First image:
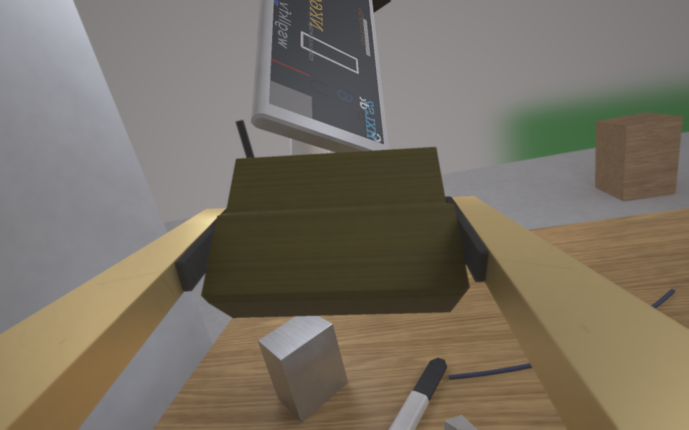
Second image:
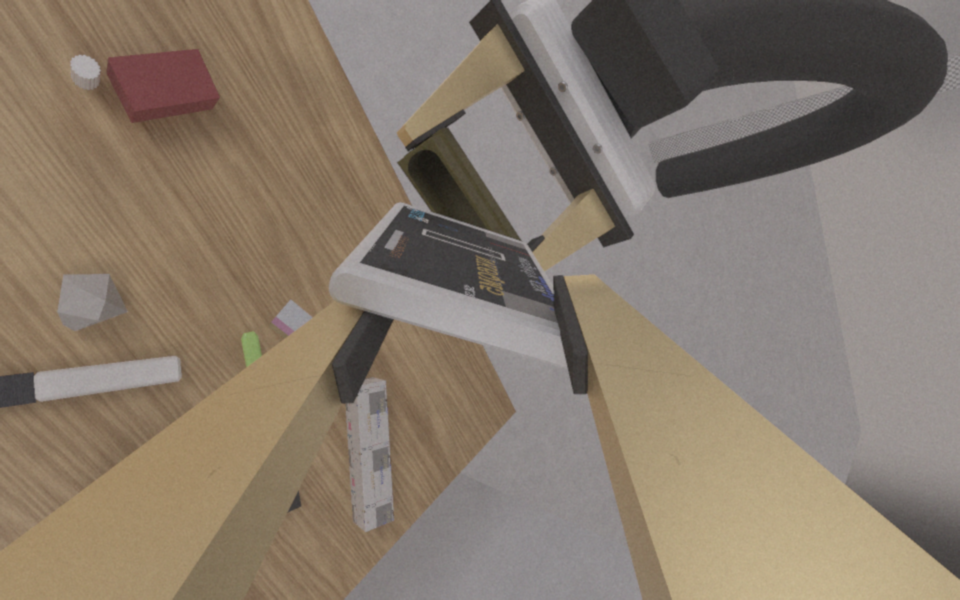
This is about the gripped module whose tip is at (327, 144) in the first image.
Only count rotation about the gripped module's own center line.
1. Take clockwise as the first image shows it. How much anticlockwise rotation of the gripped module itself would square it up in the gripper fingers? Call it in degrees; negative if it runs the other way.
-22.9
